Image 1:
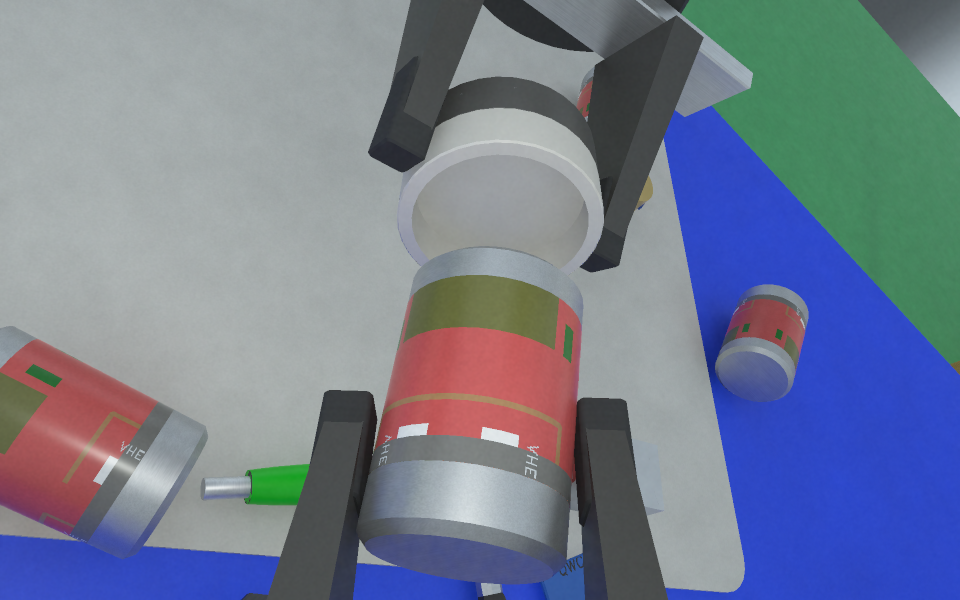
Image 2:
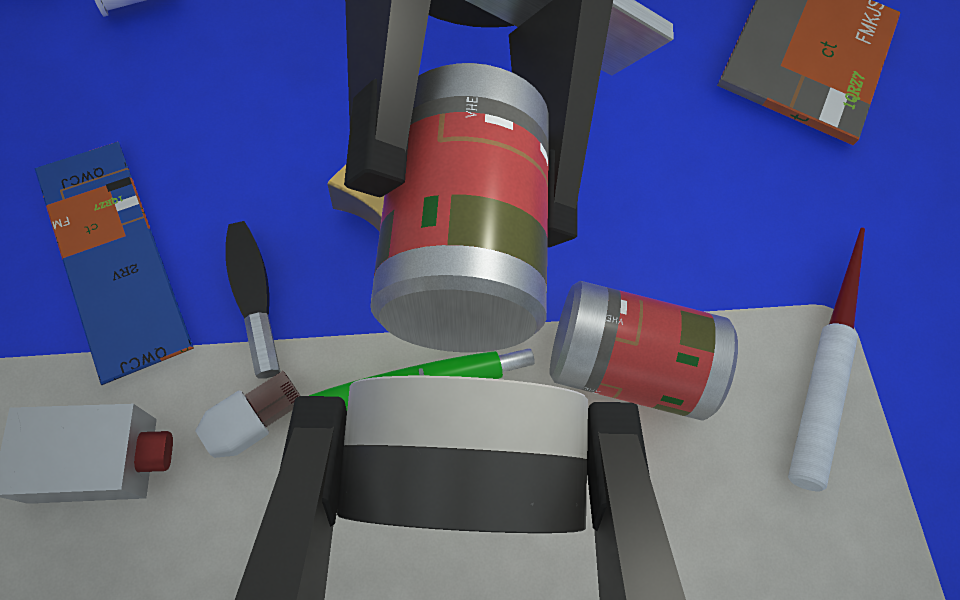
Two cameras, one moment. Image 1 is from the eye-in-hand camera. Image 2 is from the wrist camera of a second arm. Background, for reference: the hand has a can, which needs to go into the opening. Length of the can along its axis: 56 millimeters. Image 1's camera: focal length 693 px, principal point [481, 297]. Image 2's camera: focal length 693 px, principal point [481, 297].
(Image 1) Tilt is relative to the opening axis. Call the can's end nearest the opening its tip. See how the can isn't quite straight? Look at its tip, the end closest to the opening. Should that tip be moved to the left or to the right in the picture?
Left
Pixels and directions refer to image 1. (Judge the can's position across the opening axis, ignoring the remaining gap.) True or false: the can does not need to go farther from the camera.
True
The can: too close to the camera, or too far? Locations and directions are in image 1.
Too far
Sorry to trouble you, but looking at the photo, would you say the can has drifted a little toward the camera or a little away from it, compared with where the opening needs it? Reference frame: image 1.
away
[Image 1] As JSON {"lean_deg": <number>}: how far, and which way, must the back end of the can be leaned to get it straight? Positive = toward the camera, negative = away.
{"lean_deg": 9}
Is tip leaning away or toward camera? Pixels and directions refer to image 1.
toward
